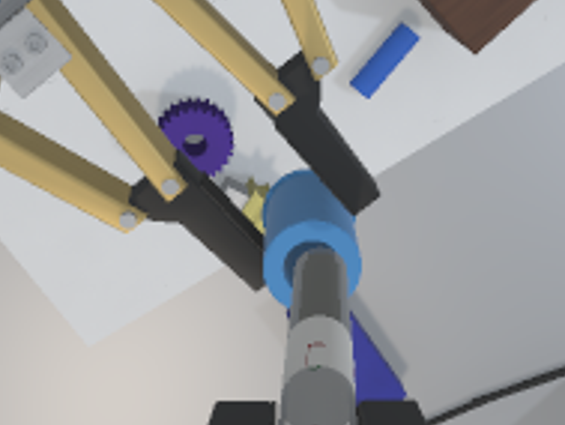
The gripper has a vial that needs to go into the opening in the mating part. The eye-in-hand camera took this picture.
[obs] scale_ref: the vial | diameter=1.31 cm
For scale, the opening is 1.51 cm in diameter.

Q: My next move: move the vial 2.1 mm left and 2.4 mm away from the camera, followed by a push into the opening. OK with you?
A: Not yet. Tilt the vial's back end 3° away from the camera, pivoting on its tip. Then make that move, and slide it straight in.
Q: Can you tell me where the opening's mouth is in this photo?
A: (312, 268)
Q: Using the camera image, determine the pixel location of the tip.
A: (320, 271)
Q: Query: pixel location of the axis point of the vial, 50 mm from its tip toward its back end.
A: (319, 357)
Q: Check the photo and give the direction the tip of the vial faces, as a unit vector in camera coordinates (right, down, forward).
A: [-0.01, -0.17, 0.99]
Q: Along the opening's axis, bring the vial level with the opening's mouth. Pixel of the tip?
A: (319, 258)
